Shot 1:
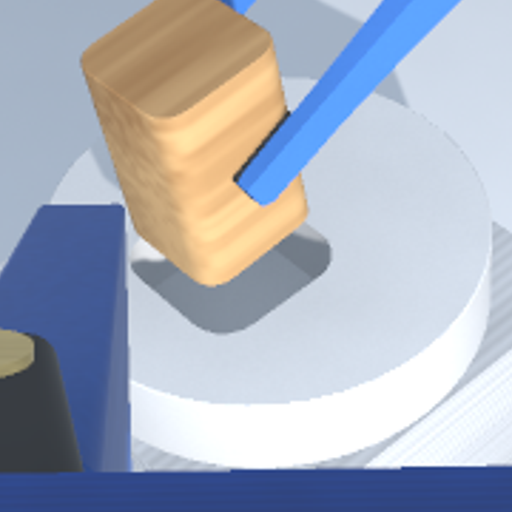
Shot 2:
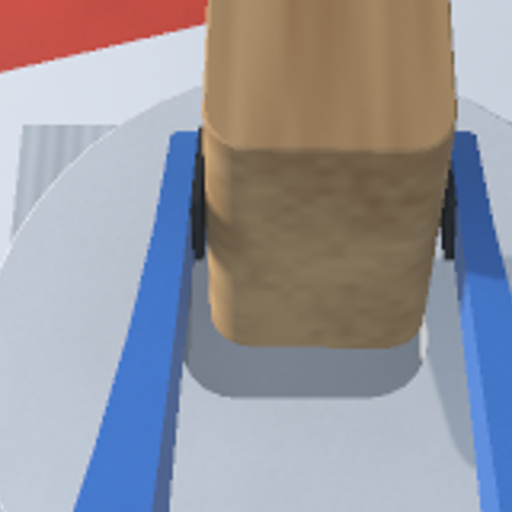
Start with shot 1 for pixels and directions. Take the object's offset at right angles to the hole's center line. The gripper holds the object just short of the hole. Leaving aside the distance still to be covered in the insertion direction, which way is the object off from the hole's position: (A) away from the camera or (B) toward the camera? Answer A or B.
A
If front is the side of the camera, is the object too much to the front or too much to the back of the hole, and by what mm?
Too much to the back, 1.5 mm.
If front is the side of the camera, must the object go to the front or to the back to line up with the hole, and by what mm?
To the front, 1.5 mm.
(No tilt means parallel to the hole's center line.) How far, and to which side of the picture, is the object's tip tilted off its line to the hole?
5° to the right
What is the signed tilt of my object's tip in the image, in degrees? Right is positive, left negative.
5°
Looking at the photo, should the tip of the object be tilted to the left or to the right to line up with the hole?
To the left.
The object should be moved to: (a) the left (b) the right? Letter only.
b
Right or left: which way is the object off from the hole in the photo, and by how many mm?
Left, 0.8 mm
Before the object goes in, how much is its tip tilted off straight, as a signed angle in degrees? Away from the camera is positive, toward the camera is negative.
+2°
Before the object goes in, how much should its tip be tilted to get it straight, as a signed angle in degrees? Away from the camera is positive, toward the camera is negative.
-2°
